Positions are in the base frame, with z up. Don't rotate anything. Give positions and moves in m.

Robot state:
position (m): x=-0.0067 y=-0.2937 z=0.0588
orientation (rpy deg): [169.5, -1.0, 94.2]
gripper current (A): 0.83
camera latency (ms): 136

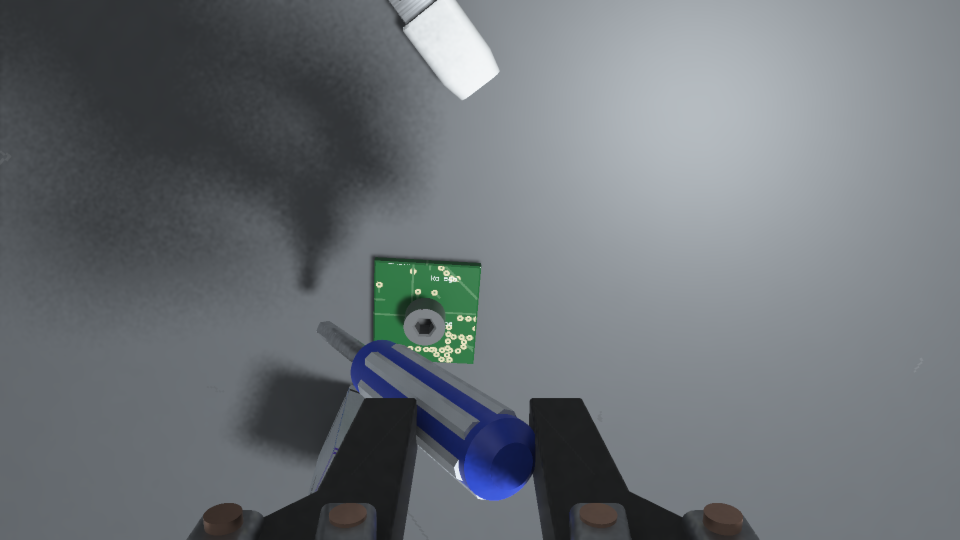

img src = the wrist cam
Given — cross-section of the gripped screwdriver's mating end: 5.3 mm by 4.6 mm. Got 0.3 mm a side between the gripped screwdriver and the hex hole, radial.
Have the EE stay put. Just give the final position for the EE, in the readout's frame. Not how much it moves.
x=-0.0067 y=-0.2937 z=0.0588
